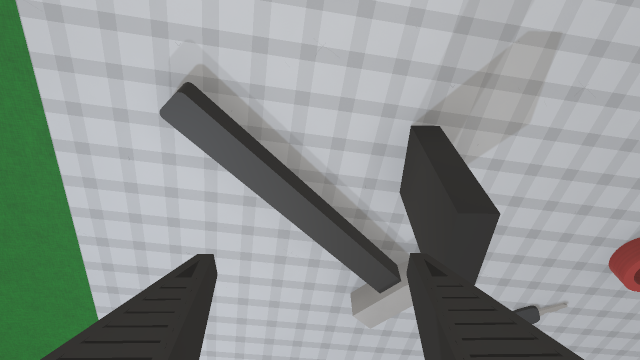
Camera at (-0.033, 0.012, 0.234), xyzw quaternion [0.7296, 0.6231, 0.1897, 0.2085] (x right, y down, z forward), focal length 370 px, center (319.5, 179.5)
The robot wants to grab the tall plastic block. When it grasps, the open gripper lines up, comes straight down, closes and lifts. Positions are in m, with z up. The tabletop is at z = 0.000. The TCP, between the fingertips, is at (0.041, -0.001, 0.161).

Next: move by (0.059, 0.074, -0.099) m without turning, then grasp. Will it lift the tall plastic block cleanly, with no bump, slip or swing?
Yes.

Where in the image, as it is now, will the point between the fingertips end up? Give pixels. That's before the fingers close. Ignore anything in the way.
(457, 194)
